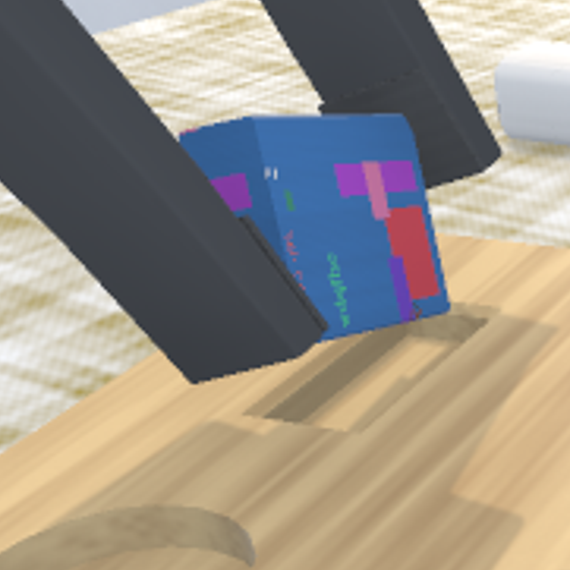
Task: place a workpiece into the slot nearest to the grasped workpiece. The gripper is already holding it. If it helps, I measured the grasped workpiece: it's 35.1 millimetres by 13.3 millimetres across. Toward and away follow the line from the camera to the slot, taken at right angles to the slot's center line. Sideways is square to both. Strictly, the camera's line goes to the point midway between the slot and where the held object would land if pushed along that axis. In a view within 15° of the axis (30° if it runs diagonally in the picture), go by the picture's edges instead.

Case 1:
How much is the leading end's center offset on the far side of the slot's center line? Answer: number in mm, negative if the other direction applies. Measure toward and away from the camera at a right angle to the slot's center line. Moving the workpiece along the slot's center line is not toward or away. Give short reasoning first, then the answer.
Leading end at (348, 333), slot at (380, 357)
Gap along the axis ≈ 8.1 mm
Pushed straight in, it lands at (358, 379)
Its miss has a component of 17.4 px towards the camera
Scale that way ≈ 2.86 px/mm
Offset = 17.4 / 2.86 = 6.1 mm
So: -6.1
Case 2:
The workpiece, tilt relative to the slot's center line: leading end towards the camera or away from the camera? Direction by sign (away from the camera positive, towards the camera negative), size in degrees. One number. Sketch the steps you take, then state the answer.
If it were straight, the workpiece would be seen about 65° from end-on
It's seen about 88° from end-on
Its back end leans 88 - 65 = 23° away from the camera, so its leading end points towards the camera
So: -23
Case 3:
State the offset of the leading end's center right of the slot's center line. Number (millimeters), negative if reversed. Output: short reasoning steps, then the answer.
Leading end at (348, 333), slot at (380, 357)
Gap along the axis ≈ 8.1 mm
Pushed straight in, it lands at (358, 379)
Its miss has a component of 26.0 px left
Scale that way ≈ 6.67 px/mm
Offset = 26.0 / 6.67 = 3.9 mm
So: -3.9
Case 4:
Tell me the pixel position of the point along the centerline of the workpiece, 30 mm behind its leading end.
(303, 137)
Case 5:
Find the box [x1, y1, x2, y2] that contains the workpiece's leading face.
[236, 313, 447, 356]
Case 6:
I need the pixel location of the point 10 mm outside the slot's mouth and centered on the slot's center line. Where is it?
(368, 301)
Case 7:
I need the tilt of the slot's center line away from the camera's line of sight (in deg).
63 deg
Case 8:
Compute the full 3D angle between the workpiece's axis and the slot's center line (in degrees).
23 deg
